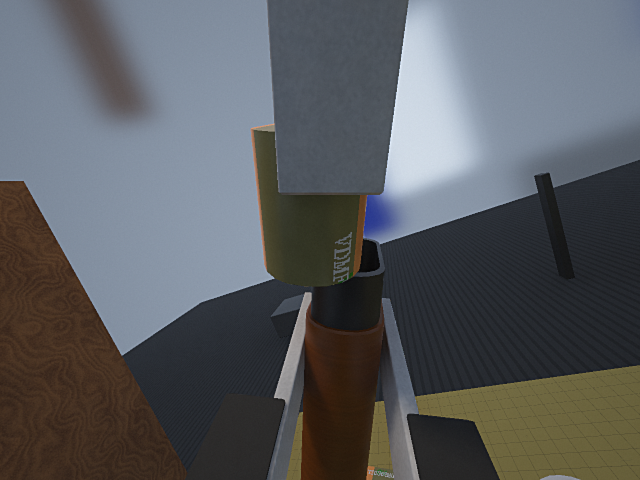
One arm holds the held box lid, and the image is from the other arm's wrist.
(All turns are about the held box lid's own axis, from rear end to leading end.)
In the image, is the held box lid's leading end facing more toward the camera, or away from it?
away
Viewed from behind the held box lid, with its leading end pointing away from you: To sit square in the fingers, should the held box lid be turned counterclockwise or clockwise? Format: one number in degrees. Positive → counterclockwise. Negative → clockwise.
7.1
